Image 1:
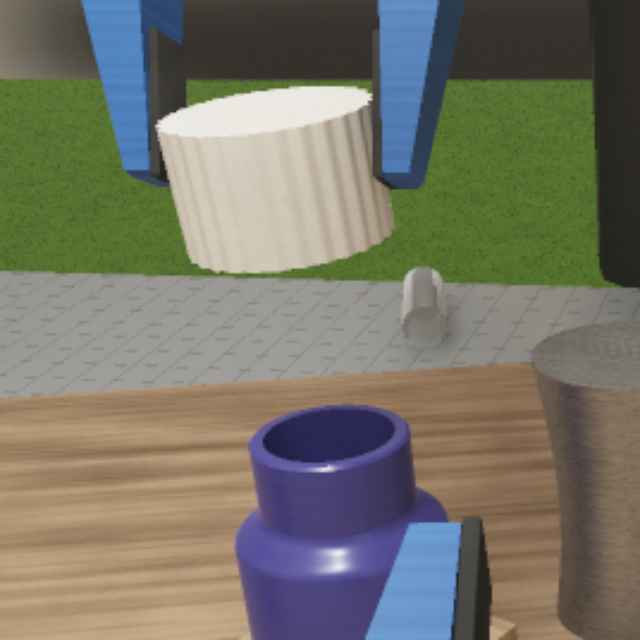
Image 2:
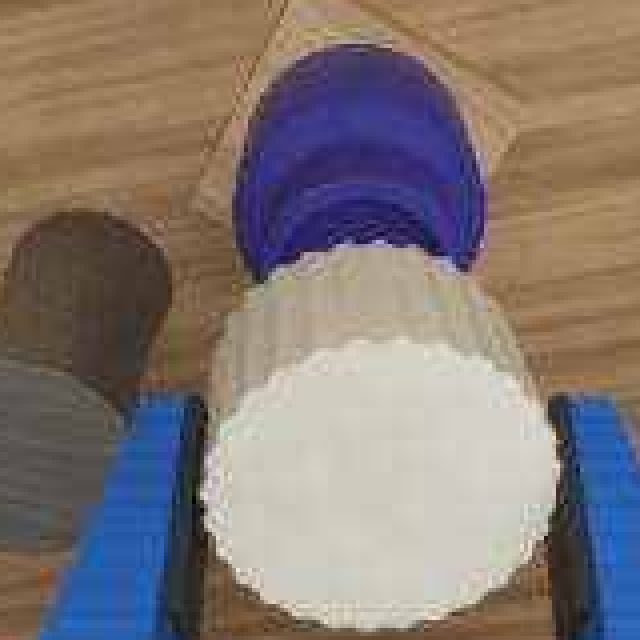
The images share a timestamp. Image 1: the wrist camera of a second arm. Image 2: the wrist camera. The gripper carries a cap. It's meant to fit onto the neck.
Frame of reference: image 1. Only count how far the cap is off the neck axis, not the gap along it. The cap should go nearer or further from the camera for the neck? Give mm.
Further, 7.0 mm.

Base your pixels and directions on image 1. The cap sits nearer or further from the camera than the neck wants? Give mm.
Nearer, 7.0 mm.

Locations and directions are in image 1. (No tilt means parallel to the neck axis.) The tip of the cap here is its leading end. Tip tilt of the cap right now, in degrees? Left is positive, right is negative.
-4°

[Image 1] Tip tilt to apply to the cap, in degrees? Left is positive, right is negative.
+4°

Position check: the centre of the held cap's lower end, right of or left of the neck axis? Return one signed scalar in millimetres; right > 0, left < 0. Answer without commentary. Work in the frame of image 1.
-1.8

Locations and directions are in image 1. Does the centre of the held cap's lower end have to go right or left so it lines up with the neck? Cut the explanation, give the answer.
Right
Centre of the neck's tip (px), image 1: (329, 434)
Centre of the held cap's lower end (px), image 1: (293, 238)
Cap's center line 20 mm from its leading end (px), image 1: (270, 130)
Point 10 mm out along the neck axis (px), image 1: (323, 389)
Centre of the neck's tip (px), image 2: (362, 276)
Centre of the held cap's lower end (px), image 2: (365, 383)
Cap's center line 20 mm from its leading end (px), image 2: (380, 476)
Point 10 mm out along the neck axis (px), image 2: (363, 306)
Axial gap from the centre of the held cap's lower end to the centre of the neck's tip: 43.5 mm
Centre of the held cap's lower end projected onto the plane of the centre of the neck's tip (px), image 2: (359, 236)
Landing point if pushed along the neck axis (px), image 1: (322, 448)

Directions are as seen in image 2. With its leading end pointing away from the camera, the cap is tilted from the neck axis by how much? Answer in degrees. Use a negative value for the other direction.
2

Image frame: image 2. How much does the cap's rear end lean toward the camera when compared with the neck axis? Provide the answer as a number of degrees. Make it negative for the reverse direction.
2
